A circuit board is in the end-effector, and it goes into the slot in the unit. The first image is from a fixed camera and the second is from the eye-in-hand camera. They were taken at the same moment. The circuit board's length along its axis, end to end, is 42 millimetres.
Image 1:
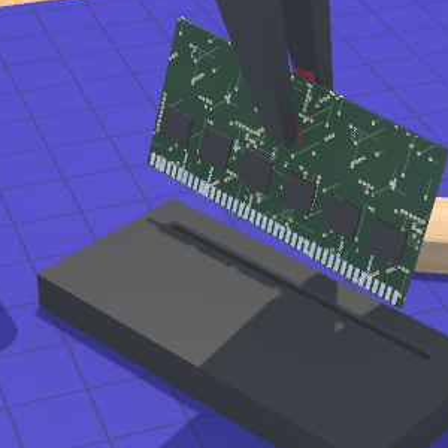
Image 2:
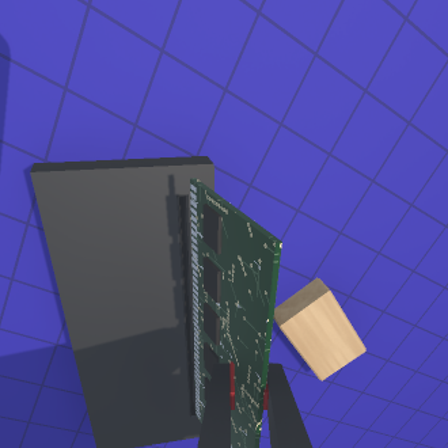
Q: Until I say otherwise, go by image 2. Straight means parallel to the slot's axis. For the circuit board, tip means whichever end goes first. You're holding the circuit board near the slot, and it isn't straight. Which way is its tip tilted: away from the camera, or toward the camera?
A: toward
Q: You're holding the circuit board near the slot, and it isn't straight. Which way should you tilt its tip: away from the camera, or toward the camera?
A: away
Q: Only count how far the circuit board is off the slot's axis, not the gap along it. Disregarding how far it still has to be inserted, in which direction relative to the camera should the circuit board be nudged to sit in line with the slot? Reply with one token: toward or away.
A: away
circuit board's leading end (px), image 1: (267, 231)
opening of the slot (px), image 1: (293, 285)
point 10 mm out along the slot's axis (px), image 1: (294, 253)
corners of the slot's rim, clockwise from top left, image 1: (173, 226), (178, 223), (427, 351), (422, 355)
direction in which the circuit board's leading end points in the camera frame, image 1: [-0.23, 0.89, 0.39]
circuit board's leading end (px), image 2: (195, 318)
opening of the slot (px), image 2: (189, 324)
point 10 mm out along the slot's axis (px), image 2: (194, 340)
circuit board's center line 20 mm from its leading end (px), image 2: (224, 354)
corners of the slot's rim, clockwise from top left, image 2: (179, 203), (186, 202), (196, 413), (191, 413)
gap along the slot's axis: 12 mm
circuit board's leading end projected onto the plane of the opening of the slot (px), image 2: (189, 301)
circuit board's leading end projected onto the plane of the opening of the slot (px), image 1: (266, 270)
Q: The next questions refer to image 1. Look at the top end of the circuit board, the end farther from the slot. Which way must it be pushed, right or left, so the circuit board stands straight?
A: Left
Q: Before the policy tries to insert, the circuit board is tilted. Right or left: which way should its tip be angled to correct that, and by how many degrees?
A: Right, 12 degrees
